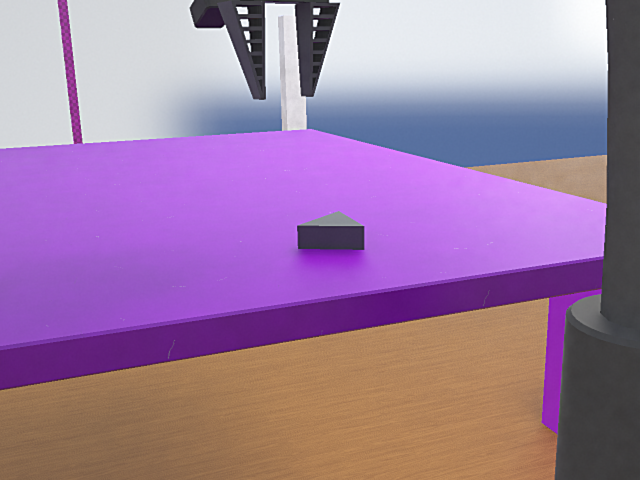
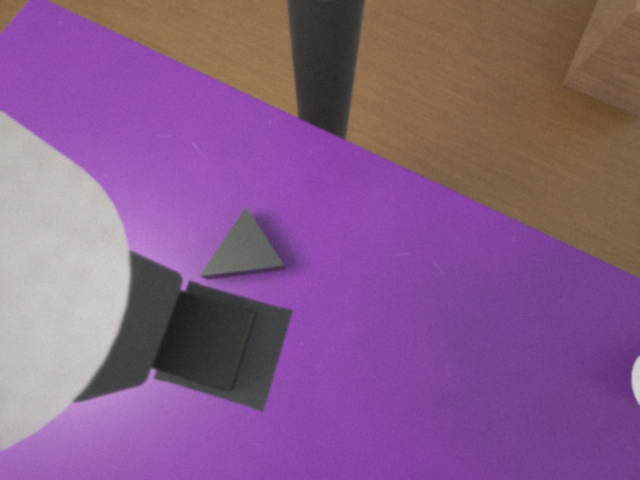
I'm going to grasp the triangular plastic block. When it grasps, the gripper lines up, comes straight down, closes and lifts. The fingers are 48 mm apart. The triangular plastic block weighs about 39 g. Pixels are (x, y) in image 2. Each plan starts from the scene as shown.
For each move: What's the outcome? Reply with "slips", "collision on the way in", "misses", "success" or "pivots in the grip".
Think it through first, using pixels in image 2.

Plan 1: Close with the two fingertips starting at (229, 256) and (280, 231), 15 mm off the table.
Way in: a finger hits the triangular plastic block at (220, 247).
Answer: collision on the way in

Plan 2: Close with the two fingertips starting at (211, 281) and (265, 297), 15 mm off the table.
Way in: a finger hits the triangular plastic block at (212, 271).
Answer: collision on the way in
